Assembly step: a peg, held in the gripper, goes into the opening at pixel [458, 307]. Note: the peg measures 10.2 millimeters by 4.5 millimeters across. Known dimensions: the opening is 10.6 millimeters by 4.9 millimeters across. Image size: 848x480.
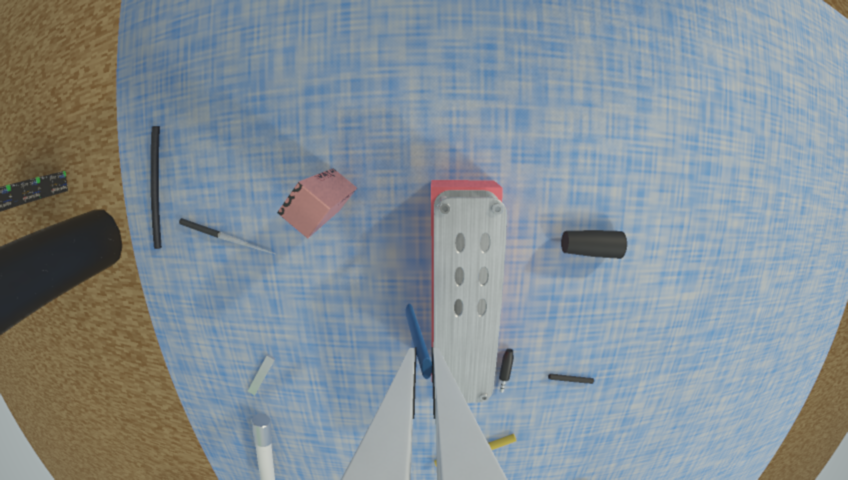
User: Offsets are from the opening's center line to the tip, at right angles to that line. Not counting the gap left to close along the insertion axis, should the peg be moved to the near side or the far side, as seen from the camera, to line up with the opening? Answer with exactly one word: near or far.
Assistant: near

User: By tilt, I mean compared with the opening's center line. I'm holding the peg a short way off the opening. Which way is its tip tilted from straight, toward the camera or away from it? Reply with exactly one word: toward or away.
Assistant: away

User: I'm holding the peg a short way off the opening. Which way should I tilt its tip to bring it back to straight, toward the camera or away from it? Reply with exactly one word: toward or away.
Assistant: toward

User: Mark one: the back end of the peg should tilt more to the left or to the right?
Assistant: left

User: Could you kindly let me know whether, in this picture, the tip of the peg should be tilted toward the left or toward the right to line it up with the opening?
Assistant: The tip should be tilted toward the right.

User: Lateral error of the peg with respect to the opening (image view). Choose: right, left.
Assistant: Left

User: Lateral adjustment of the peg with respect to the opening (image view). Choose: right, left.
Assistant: Right
